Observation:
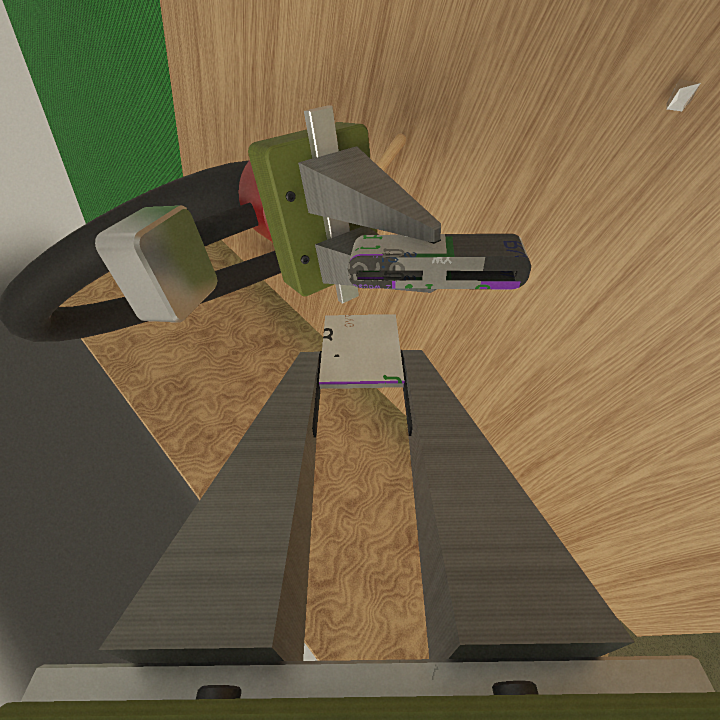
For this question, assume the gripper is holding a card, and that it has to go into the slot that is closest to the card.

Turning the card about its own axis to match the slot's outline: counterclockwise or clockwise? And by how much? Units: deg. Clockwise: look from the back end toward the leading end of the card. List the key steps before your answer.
Across its leading end, its midline runs from x=325, y=317 to x=395, y=316
Matched to the slot, that would run from x=325, y=319 to x=395, y=314
So it's rolled about 3° clockwise
Answer: Counterclockwise, 3°
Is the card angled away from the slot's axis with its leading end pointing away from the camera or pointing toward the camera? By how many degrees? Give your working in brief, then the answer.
If it were straight, the card would be seen about 38° from end-on
It's seen about 37° from end-on
Its back end leans 38 - 37 = 1° toward the camera, so its leading end points away from the camera
Answer: Away, 1°
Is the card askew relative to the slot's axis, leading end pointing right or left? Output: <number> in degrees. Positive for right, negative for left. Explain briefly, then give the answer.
Leading end at x=360, y=316
30 mm back along its center line: x=361, y=380
If it were straight, that would be at x=347, y=381
The difference has a component of 13.8 px right
At about 3.5 px/mm, that's 13.8 / 3.5 = 3.9 mm
Its back end leans asin(3.9 / 30) = 7° that way, so its leading end points left
Answer: -7
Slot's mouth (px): x=389, y=275
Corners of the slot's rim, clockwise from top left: x=356, y=270, x=422, y=270, x=422, y=280, x=357, y=280
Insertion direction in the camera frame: [0.12, -0.69, 0.71]
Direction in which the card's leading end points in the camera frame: [-0.01, -0.69, 0.72]
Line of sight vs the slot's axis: 32°
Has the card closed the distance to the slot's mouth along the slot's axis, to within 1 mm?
No
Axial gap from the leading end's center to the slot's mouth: 29.4 mm
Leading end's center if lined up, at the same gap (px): x=383, y=321
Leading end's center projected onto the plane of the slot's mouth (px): x=369, y=271
